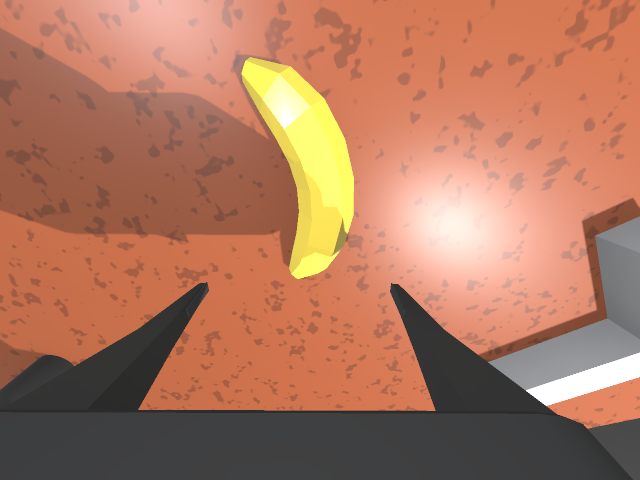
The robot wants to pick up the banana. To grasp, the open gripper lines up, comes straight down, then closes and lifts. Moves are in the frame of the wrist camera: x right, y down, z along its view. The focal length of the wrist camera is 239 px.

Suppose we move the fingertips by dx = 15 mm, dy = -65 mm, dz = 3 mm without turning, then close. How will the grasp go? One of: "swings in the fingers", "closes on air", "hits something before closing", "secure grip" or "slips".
secure grip

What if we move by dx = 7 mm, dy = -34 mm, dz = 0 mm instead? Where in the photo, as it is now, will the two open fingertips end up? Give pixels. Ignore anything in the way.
[220, 221] and [402, 223]

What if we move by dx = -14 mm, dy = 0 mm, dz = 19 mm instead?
[200, 280] and [358, 281]

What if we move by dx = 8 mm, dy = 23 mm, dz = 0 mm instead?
[222, 329] and [404, 330]

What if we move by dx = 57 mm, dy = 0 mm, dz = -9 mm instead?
[315, 289] and [510, 290]
